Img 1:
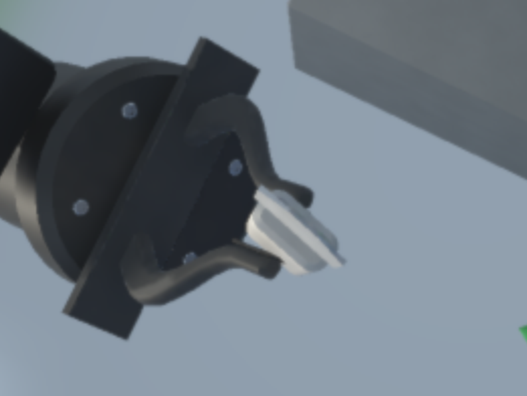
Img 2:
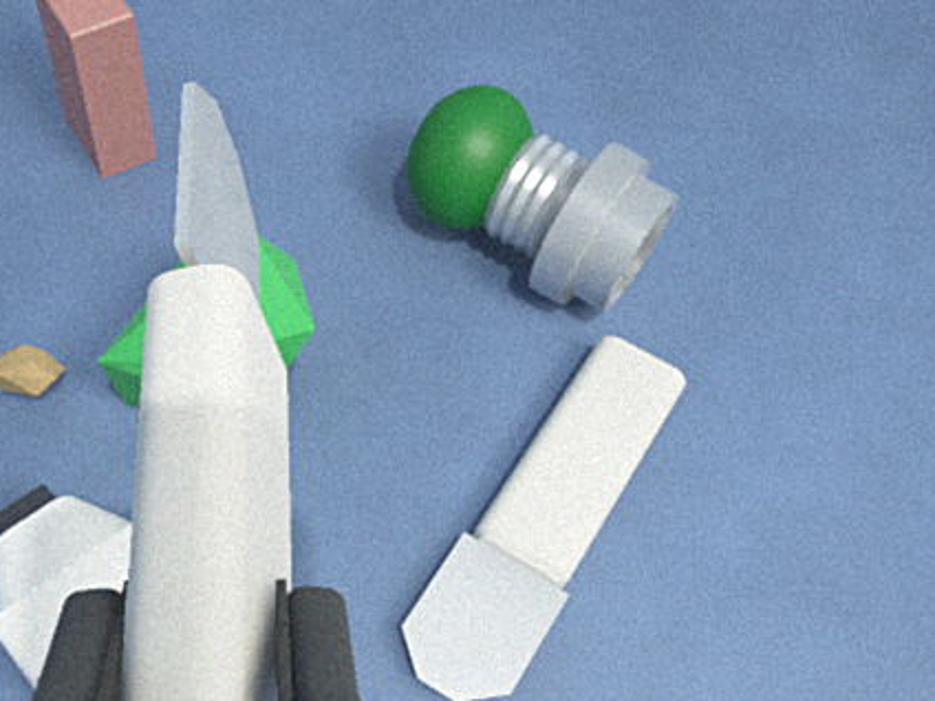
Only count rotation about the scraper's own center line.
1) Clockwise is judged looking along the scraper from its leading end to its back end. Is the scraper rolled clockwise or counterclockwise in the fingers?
Clockwise
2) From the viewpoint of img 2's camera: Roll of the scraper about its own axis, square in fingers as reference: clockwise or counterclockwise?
Counterclockwise
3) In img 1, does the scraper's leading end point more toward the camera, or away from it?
Toward
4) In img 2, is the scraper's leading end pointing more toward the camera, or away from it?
Away
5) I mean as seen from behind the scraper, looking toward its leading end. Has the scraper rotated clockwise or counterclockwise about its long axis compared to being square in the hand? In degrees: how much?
Counterclockwise, 16°
